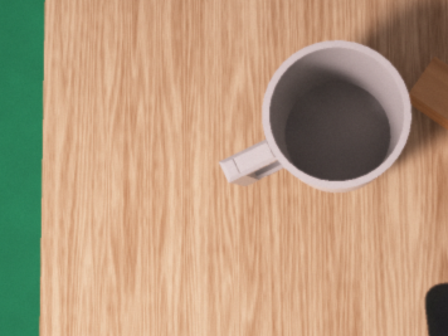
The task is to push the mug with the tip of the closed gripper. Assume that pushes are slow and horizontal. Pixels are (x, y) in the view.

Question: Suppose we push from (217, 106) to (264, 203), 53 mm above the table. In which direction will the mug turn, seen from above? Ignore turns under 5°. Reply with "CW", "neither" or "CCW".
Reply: CCW
